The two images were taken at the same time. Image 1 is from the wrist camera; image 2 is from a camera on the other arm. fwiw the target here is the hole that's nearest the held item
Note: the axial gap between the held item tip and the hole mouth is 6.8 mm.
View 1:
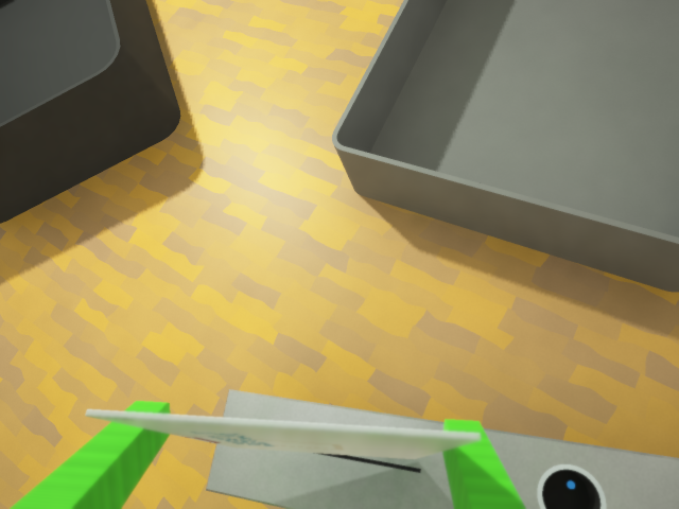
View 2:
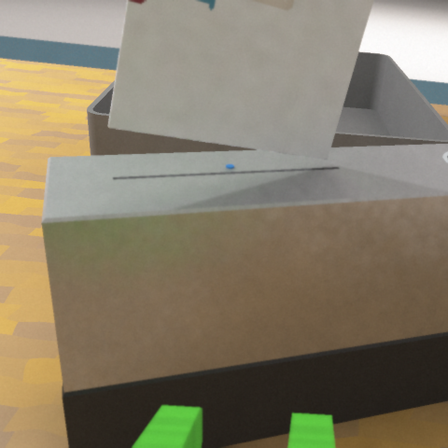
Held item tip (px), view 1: (323,452)
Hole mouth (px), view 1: (333,454)
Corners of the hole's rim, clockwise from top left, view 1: (258,438), (417,468), (416,472), (257,442)
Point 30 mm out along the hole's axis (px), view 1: (302,455)
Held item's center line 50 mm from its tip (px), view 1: (306,441)
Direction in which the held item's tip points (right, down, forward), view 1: [0.03, 0.42, 0.91]
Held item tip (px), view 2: (228,145)
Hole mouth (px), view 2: (233,172)
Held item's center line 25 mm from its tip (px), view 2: (253,34)
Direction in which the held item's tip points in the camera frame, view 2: [-0.26, 0.91, 0.33]
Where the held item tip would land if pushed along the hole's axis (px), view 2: (227,172)
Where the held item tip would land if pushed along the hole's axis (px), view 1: (329,451)
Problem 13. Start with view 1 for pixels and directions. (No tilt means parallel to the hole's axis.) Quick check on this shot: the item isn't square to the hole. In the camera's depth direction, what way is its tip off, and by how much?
Away from the camera, 12.3°
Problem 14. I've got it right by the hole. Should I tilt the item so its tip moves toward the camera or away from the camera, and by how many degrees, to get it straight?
Tip toward the camera, 12.3°
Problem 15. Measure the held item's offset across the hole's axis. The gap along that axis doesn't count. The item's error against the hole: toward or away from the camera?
Away
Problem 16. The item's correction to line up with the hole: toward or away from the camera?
Toward
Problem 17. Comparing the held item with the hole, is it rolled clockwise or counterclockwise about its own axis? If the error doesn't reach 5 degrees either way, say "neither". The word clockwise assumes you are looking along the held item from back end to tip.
Counterclockwise
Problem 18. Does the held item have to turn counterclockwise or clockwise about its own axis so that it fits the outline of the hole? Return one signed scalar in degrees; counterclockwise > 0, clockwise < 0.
-6.1
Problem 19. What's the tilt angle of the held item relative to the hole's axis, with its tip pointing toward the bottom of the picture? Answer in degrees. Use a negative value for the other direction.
2.2
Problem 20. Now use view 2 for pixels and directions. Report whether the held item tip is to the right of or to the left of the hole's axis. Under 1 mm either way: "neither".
Left
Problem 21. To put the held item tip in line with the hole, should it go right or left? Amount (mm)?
Right, 1.4 mm
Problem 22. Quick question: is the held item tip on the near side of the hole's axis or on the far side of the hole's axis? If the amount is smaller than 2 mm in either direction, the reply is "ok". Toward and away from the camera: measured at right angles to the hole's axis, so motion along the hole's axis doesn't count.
ok
